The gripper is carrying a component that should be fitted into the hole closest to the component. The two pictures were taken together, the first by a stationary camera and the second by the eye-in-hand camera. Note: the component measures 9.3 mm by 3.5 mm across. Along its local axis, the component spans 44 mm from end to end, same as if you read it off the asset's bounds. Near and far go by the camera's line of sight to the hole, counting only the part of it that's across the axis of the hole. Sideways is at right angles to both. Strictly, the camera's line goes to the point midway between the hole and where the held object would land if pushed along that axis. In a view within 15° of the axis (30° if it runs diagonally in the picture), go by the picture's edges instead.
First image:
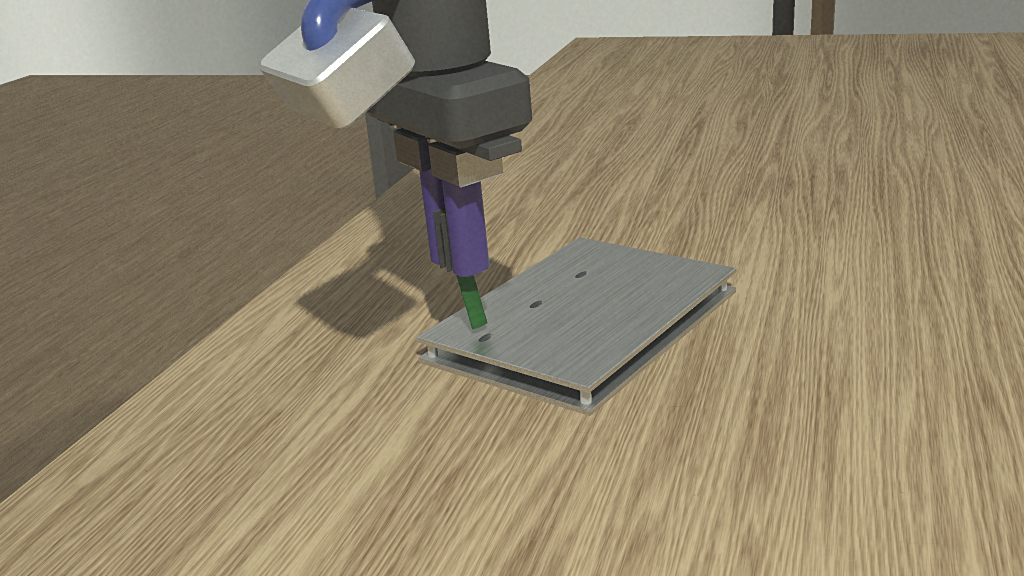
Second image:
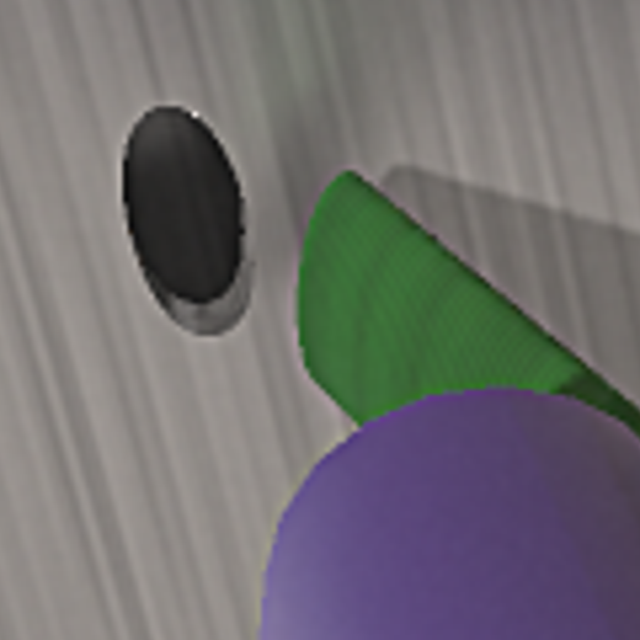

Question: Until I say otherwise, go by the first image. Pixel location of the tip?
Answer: (479, 326)

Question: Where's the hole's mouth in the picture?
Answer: (485, 337)

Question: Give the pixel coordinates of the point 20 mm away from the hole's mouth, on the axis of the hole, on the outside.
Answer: (482, 301)

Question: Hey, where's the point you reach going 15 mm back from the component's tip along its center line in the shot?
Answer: (471, 298)

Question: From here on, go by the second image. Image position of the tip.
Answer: (338, 282)

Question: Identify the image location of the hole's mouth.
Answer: (188, 223)

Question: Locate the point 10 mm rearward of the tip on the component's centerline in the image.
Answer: (445, 379)

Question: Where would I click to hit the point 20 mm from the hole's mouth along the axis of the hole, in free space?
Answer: (259, 459)

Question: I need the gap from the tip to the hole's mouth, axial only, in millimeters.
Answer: 4

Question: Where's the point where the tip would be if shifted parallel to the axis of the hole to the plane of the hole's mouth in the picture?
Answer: (322, 236)

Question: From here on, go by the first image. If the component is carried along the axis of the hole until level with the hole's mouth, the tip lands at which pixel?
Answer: (480, 333)

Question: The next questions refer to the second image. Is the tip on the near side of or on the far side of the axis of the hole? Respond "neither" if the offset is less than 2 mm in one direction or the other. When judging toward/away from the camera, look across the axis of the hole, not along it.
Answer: Far side

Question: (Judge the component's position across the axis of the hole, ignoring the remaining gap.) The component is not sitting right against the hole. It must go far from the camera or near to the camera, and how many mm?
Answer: Near to the camera, by 2 mm.

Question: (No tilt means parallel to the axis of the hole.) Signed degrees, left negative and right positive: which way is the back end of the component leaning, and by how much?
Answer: +14°

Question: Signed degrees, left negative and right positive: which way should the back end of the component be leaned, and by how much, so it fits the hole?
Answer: -14°

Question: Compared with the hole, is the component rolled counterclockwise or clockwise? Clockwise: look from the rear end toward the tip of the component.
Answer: Clockwise

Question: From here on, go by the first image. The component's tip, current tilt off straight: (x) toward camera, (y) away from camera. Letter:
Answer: x

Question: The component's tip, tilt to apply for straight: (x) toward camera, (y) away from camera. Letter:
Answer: y

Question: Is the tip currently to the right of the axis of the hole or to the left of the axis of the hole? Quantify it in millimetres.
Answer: 2 mm left

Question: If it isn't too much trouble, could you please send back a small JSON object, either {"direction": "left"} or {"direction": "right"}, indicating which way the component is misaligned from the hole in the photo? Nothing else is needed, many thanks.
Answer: {"direction": "left"}
